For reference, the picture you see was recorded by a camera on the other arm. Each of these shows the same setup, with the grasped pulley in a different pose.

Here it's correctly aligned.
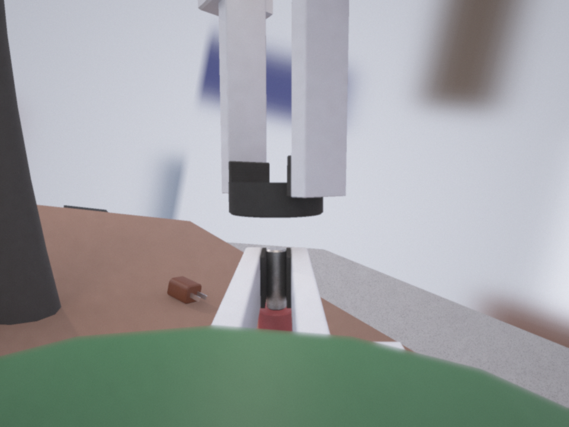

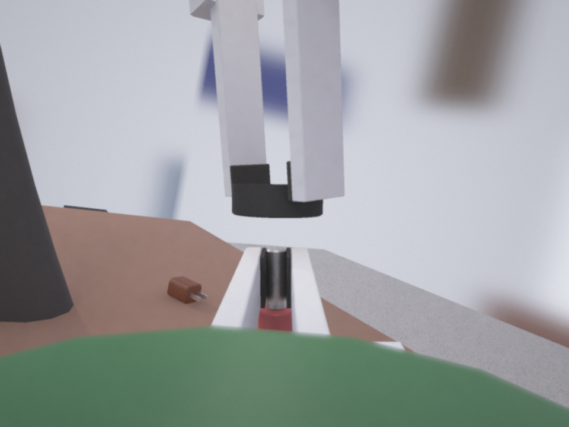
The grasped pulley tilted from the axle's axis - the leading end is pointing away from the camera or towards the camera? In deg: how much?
towards, 1°
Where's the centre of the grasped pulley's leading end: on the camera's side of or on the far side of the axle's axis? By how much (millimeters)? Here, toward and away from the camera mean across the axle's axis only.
far side, 4.8 mm
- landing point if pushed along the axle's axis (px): (277, 246)

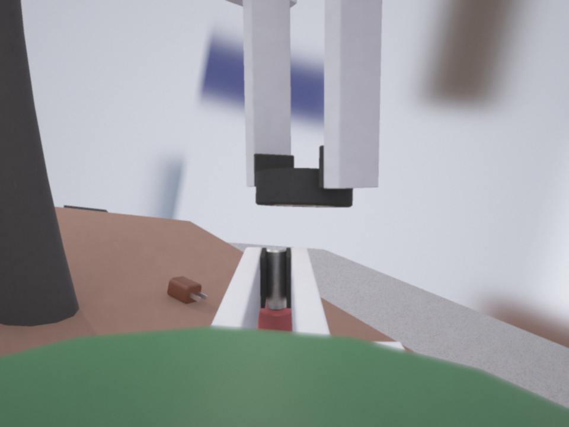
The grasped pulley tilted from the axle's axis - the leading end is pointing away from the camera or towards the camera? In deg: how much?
towards, 6°
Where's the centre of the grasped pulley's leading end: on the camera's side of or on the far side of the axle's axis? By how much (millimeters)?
camera's side, 3.6 mm
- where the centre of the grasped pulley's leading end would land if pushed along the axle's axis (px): (303, 250)

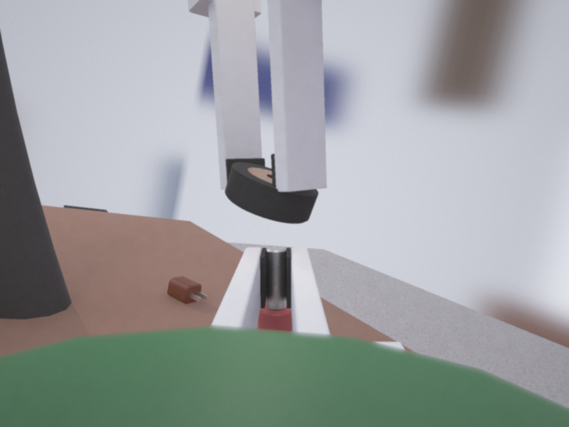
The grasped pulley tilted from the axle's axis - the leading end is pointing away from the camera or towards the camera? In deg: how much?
away, 13°
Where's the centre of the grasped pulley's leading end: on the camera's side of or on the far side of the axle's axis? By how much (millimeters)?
far side, 9.4 mm
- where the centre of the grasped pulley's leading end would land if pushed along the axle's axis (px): (267, 244)

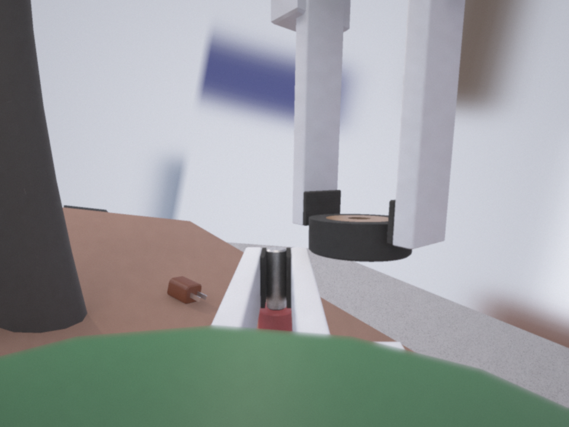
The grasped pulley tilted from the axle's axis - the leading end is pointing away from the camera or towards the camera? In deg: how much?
0°
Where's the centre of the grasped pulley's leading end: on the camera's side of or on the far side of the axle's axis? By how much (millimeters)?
camera's side, 7.5 mm
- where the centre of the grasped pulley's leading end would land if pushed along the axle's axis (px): (358, 253)

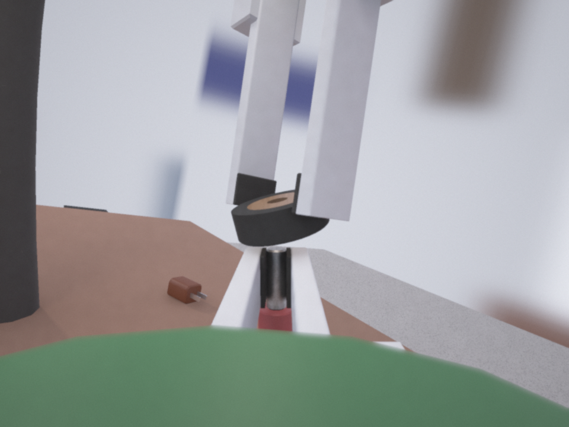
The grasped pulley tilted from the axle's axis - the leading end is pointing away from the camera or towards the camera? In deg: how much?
away, 8°
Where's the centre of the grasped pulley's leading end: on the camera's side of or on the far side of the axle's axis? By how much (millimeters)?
far side, 0.3 mm
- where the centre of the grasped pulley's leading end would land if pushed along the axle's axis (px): (284, 248)

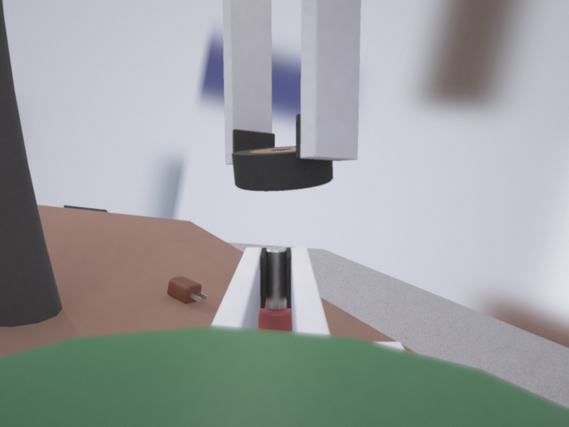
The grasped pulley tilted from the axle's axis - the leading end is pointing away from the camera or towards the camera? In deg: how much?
away, 9°
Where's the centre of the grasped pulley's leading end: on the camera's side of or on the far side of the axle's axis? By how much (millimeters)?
camera's side, 4.6 mm
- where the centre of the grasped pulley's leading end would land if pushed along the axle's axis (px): (284, 250)

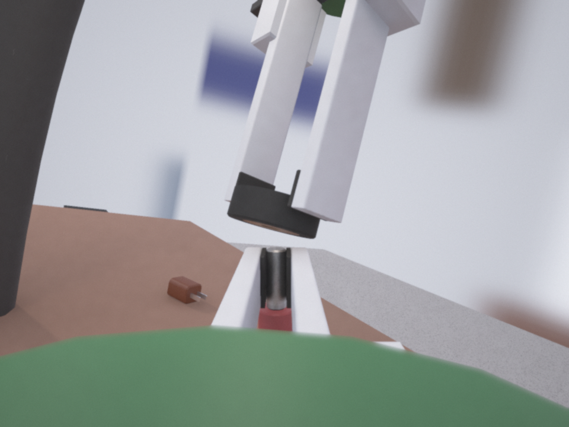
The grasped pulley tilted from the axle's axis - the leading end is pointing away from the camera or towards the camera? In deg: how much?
towards, 11°
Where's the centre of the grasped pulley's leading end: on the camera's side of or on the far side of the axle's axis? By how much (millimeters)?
far side, 2.8 mm
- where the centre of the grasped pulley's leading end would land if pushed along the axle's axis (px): (271, 247)
